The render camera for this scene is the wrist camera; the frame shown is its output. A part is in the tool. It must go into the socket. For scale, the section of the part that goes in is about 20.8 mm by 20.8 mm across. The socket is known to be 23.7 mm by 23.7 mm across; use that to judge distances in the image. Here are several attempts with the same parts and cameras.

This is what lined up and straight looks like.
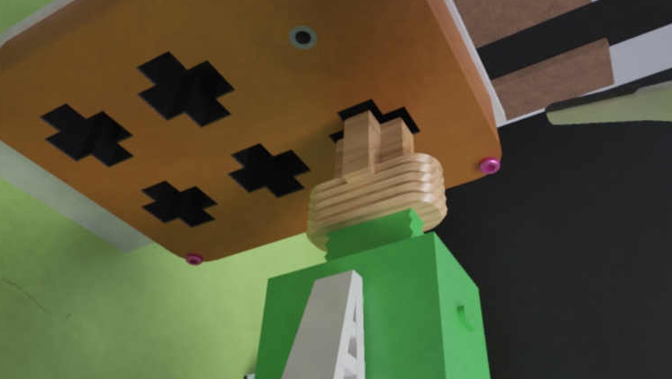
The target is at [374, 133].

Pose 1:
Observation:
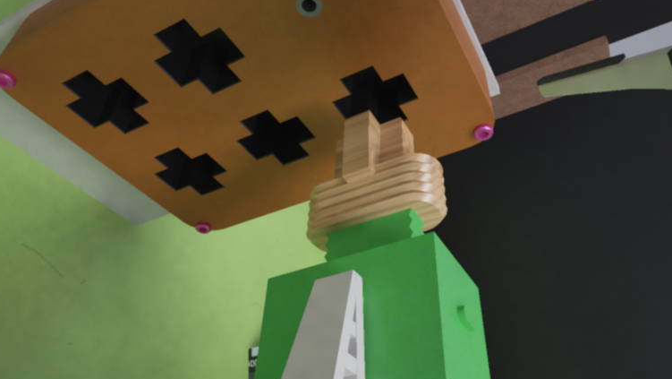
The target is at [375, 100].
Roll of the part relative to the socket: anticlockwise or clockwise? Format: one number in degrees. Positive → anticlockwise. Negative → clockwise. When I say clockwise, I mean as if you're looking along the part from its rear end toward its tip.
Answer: 0
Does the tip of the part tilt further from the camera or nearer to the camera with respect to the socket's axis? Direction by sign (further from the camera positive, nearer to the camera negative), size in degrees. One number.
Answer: 0
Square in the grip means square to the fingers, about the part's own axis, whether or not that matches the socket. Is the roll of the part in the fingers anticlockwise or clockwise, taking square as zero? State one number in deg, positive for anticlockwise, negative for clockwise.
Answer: 0
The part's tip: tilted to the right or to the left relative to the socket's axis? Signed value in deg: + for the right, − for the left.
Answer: 0
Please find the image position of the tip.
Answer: [374, 137]

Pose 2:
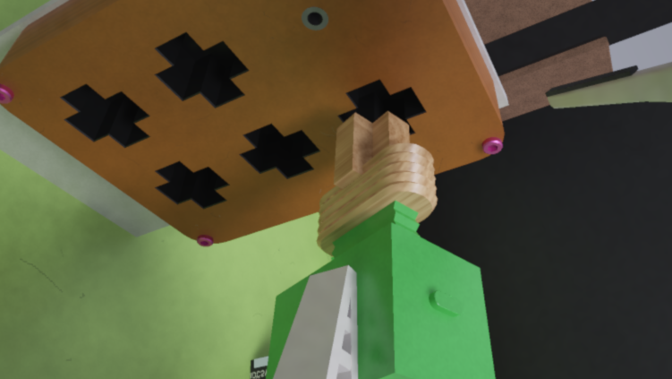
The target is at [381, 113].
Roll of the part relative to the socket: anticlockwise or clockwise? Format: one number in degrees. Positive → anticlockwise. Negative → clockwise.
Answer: +21
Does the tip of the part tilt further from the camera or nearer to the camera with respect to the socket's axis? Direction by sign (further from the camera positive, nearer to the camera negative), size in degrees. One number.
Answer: 0
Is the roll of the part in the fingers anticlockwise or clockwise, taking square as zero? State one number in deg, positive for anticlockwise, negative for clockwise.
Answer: +21
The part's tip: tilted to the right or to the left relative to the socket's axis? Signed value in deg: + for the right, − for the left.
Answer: 0
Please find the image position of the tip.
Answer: [373, 136]

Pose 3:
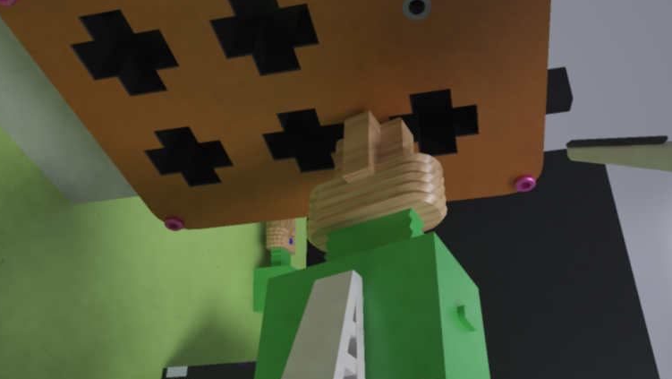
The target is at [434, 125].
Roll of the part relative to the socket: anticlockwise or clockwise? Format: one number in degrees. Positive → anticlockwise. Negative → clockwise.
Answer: +17
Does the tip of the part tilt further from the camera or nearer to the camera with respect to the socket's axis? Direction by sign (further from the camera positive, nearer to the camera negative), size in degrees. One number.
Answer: -3
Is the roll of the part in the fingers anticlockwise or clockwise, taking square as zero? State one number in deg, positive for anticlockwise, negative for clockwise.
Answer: 0
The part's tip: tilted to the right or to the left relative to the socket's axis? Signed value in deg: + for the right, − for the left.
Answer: -1
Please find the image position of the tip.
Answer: [374, 137]

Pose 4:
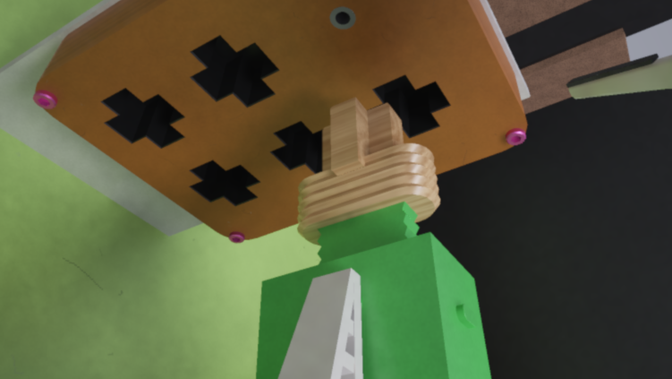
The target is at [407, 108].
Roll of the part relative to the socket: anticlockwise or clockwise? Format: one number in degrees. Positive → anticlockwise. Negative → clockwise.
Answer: -2
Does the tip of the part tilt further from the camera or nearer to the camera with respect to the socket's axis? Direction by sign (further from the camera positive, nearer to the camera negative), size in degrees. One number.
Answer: -5
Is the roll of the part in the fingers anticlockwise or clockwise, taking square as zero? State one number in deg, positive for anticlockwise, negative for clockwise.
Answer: 0
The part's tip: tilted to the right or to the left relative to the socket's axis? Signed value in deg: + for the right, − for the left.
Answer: -3
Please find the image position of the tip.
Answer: [361, 122]

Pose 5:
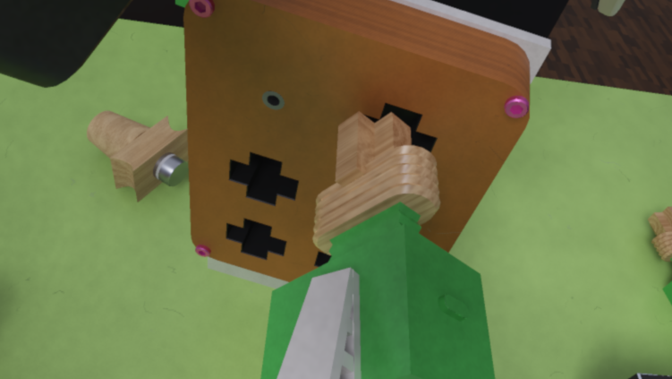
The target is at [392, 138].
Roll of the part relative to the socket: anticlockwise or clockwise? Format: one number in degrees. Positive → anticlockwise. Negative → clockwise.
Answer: -34
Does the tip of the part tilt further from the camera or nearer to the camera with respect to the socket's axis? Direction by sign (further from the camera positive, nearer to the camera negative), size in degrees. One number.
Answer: -2
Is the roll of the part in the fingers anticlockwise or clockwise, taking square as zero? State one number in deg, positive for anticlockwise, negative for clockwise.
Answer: +15
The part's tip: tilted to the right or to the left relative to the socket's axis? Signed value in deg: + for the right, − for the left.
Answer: -12
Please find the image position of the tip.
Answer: [373, 136]

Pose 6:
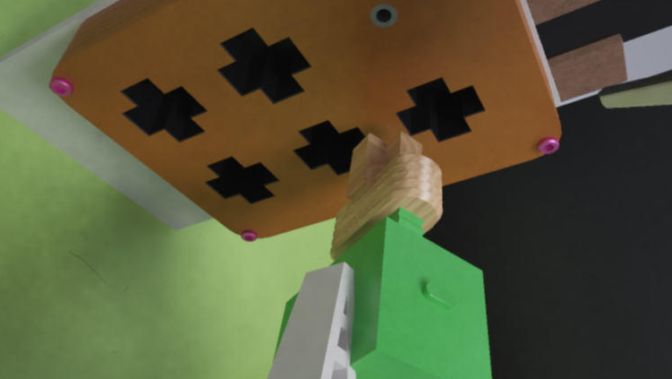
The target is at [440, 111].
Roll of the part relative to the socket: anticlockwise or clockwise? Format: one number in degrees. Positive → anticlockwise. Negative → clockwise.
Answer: +26
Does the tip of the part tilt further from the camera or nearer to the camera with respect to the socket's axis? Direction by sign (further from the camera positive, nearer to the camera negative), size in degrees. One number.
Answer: +8
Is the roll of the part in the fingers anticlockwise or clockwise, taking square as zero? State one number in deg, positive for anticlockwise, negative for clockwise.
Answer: +26
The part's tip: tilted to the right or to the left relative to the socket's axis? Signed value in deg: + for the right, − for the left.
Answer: +3
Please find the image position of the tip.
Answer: [389, 157]

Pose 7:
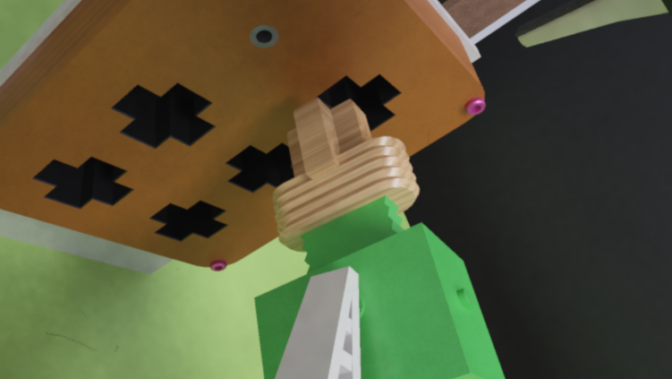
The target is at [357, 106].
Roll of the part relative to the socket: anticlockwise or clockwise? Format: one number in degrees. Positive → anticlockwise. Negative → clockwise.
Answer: -9
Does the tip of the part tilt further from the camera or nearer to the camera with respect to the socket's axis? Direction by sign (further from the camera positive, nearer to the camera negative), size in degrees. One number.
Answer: -1
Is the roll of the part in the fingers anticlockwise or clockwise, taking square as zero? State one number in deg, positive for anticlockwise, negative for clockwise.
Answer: +1
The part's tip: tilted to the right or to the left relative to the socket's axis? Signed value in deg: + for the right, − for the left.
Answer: -1
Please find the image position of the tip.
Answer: [325, 122]
